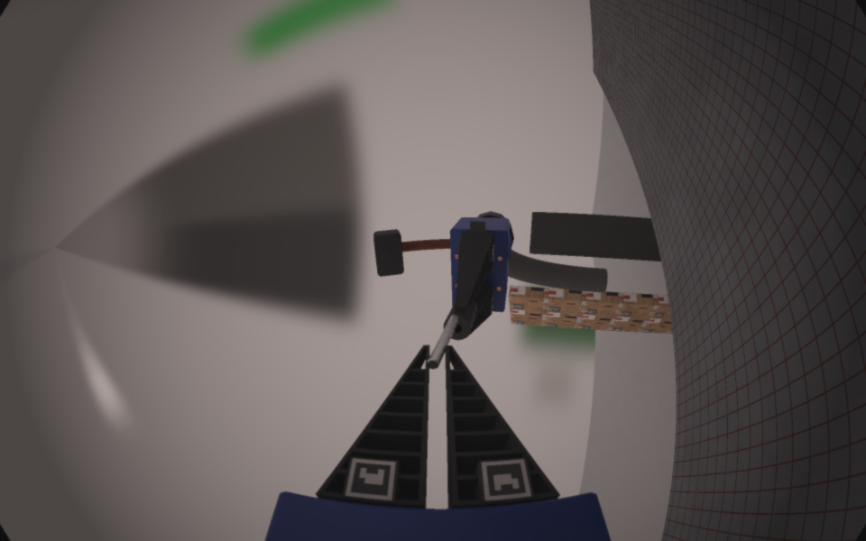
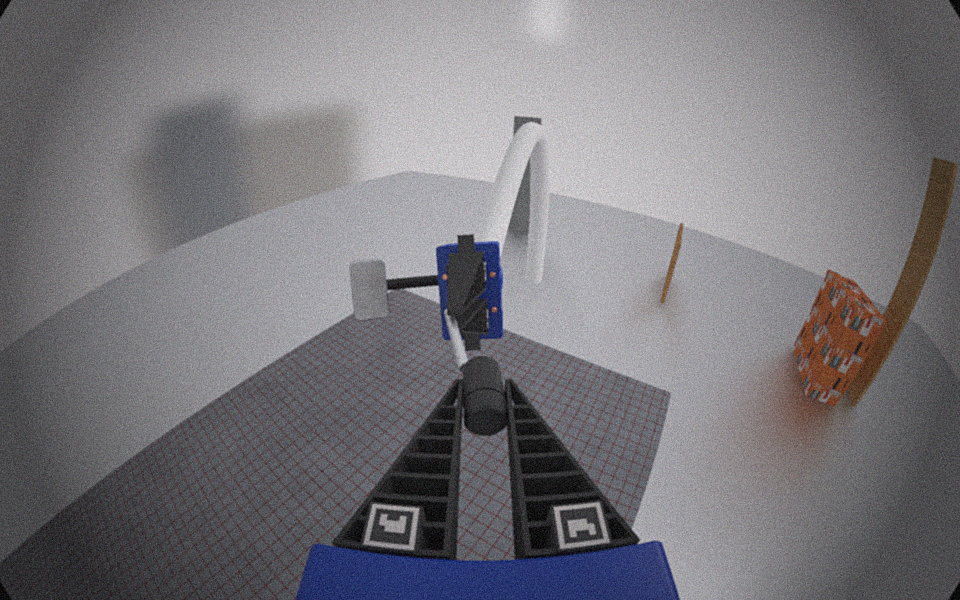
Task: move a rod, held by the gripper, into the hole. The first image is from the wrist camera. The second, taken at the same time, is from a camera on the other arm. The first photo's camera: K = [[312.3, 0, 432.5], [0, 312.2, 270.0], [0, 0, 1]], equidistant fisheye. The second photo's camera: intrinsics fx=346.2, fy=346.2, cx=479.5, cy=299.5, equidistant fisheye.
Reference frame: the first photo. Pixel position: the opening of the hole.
(456, 328)

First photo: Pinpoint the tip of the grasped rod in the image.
(454, 318)

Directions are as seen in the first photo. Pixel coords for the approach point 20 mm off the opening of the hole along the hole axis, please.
(450, 342)

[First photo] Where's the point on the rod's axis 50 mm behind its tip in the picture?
(441, 346)

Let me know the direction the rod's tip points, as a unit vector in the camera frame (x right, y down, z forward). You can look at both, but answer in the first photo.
[0.22, -0.18, 0.96]

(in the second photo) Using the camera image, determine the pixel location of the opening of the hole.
(481, 371)

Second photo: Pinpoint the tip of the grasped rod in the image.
(464, 368)

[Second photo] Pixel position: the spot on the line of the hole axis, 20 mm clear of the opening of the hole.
(479, 350)

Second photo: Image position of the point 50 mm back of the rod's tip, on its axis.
(452, 325)

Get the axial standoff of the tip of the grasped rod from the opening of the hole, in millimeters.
1.8 mm

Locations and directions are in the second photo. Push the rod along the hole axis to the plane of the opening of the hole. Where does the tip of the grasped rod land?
(464, 370)

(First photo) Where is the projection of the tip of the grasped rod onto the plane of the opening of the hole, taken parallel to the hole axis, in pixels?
(455, 317)

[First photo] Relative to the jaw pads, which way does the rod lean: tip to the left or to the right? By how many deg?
right, 12°

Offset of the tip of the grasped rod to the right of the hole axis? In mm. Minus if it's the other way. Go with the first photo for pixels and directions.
-4.2

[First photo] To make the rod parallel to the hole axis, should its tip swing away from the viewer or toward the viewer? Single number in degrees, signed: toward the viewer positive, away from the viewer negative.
+8

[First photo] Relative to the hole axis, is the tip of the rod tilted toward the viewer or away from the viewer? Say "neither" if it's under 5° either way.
away

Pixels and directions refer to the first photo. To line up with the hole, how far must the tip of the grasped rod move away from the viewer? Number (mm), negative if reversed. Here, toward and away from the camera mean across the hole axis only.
+8.0

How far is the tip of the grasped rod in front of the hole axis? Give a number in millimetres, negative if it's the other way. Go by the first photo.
+8.0
